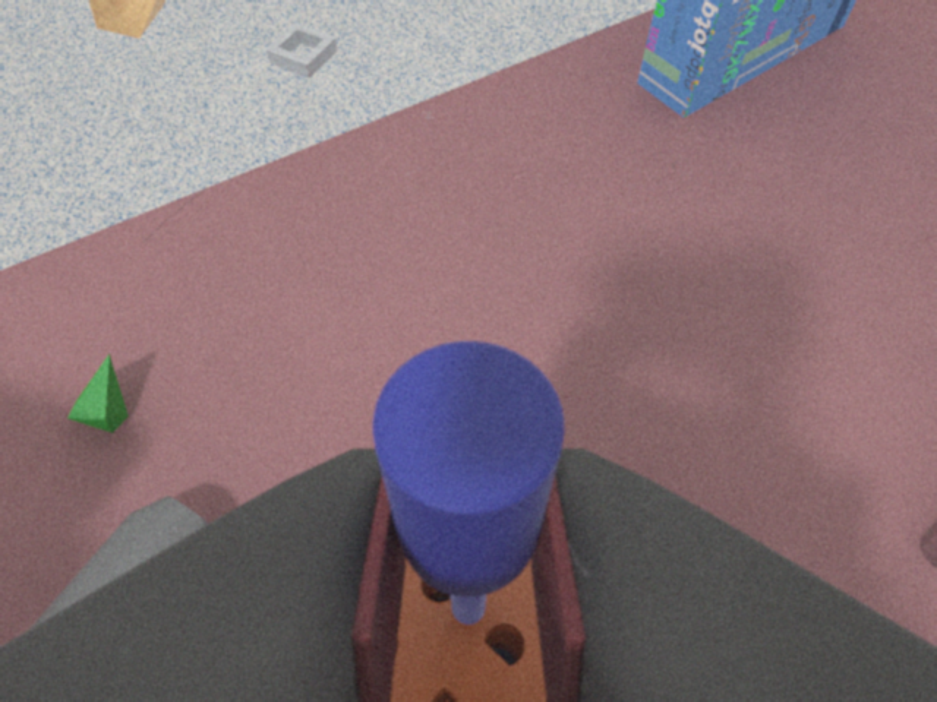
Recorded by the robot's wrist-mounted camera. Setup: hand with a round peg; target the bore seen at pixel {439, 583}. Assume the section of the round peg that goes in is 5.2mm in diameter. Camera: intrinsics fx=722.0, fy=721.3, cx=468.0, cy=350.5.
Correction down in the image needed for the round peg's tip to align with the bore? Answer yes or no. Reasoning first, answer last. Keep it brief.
Tip at [468, 608], bore at [439, 583]
Gap along the axis ≈ 0.1 mm
Pushed straight in, it lands at [468, 608]
Its miss has a component of 25.1 px down in the image
Scale that way ≈ 6.46 px/mm
Offset = 25.1 / 6.46 = 3.9 mm
=> no
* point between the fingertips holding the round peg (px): [468, 508]
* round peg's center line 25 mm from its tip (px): [468, 563]
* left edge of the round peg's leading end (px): [456, 608]
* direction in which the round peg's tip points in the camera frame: [0.00, 0.53, 0.85]
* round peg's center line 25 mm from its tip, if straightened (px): [468, 563]
